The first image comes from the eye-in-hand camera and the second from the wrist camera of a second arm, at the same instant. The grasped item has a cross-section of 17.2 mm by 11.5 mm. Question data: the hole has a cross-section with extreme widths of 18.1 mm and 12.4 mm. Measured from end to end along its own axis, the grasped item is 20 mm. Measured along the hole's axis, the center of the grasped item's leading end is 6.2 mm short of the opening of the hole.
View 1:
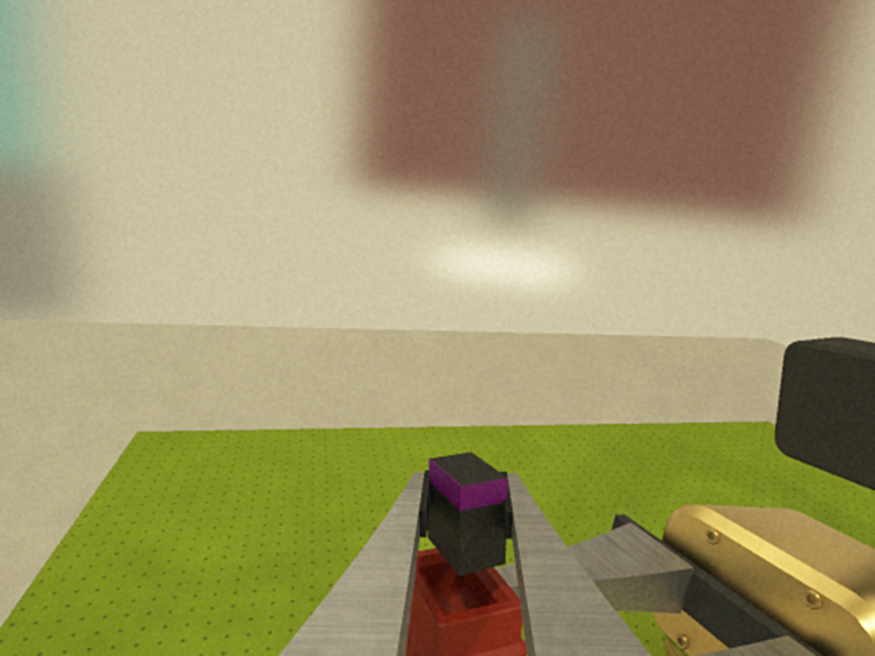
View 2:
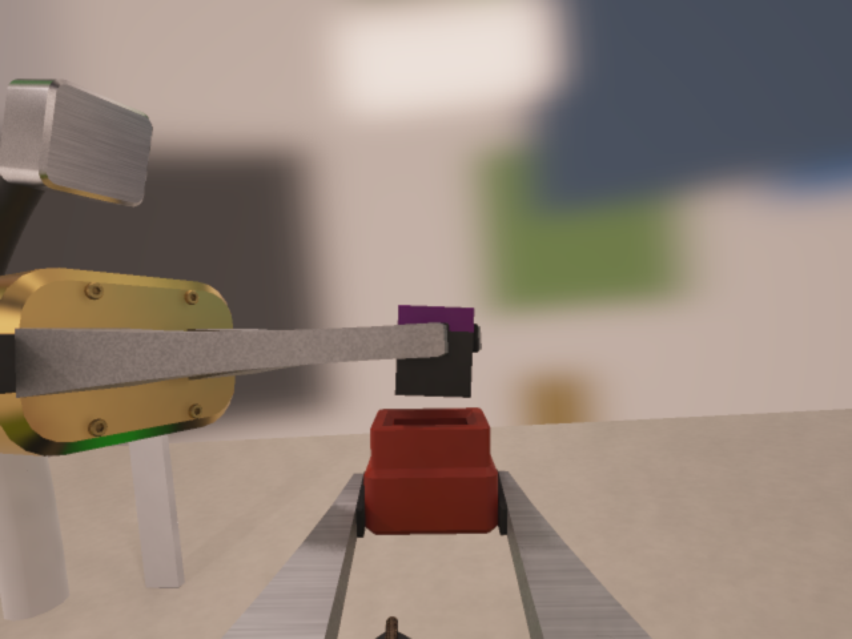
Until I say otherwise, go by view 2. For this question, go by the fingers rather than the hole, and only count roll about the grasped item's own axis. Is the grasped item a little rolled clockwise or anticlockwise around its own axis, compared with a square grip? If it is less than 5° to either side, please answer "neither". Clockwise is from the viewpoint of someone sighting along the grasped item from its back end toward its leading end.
Anticlockwise

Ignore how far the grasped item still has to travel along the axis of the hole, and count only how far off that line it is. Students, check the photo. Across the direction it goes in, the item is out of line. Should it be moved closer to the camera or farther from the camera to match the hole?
Farther

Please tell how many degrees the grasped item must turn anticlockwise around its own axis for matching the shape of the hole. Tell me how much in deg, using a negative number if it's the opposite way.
-2

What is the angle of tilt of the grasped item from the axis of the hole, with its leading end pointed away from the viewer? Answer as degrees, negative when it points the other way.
-1
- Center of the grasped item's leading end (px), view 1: (465, 551)
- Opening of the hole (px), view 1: (457, 578)
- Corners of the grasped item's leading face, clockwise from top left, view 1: (428, 538), (470, 529), (505, 564), (459, 576)
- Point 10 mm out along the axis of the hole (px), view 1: (460, 538)
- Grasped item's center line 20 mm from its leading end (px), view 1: (466, 469)
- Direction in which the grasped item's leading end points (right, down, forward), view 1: [-0.01, 0.99, 0.13]
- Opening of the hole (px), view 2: (430, 417)
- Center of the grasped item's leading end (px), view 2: (431, 392)
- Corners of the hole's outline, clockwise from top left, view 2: (394, 412), (465, 411), (469, 422), (390, 423)
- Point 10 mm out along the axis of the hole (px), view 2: (429, 375)
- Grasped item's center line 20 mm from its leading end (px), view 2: (435, 308)
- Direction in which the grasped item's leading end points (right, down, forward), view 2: [-0.04, 1.00, 0.02]
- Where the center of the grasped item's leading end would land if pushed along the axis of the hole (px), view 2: (432, 418)
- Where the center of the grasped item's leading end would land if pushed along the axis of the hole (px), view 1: (463, 575)

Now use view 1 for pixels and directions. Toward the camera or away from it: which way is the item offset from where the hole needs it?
Away

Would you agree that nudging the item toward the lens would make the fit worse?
No
